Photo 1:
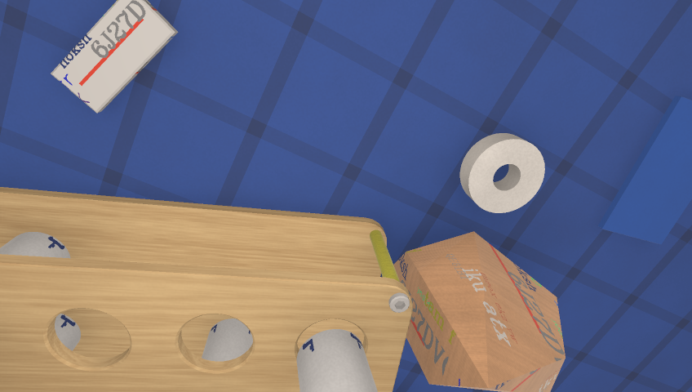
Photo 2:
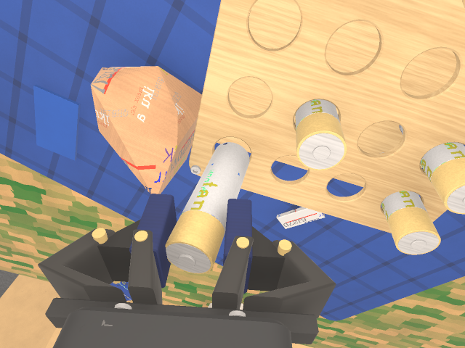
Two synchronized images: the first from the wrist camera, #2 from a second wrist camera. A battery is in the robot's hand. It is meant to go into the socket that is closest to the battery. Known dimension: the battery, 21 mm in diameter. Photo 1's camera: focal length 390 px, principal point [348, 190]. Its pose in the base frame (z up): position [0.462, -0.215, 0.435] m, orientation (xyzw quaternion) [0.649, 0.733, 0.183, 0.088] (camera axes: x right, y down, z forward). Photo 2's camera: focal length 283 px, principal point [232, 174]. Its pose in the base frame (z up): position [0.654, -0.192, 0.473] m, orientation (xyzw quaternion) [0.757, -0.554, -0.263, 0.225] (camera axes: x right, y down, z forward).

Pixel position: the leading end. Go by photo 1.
[330, 355]
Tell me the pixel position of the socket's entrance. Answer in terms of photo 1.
[331, 348]
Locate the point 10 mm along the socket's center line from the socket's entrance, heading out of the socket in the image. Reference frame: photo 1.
[333, 373]
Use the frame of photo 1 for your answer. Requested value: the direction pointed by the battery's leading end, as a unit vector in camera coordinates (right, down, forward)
[-0.21, -0.37, 0.91]
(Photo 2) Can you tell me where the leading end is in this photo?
[232, 157]
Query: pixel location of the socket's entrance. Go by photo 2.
[231, 153]
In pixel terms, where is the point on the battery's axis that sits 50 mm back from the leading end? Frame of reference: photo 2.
[204, 221]
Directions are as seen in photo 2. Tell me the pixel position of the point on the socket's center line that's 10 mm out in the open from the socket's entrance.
[229, 164]
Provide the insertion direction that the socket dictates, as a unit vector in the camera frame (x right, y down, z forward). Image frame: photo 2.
[0.15, -0.63, 0.76]
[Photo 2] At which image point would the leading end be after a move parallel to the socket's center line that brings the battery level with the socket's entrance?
[232, 154]
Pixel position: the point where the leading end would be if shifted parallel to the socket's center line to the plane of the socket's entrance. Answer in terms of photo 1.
[329, 347]
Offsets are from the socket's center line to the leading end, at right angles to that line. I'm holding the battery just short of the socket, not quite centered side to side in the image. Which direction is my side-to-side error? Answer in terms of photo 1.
Leftward.
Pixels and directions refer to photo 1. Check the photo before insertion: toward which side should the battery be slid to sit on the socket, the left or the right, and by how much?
The right, 0.6 mm
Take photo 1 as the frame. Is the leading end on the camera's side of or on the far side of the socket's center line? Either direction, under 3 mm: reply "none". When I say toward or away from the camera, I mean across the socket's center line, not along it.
none
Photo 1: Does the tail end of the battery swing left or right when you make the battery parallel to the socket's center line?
Left
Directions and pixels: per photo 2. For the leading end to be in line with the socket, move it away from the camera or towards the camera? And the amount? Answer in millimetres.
Towards, 0.1 mm
